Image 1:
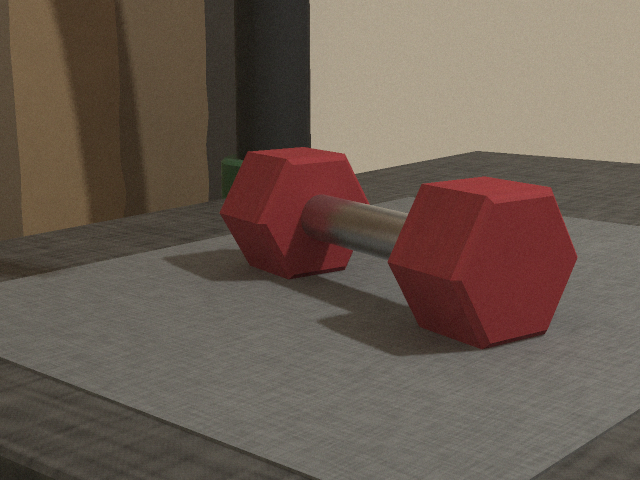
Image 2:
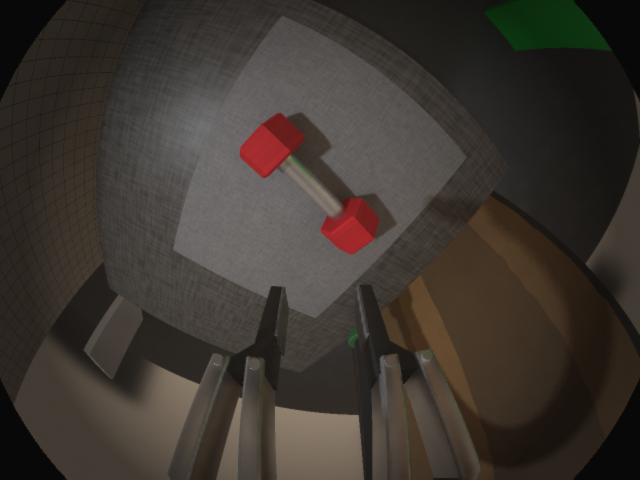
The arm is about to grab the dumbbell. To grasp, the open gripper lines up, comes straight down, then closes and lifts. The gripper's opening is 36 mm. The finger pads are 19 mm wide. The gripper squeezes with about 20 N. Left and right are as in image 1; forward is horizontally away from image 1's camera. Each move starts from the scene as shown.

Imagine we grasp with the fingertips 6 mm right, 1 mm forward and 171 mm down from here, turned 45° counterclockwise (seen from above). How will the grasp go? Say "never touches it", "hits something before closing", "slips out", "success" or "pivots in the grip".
slips out

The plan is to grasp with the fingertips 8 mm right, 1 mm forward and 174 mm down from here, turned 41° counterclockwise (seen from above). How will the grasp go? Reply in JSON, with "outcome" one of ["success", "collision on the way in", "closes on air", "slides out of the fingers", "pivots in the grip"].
{"outcome": "slides out of the fingers"}
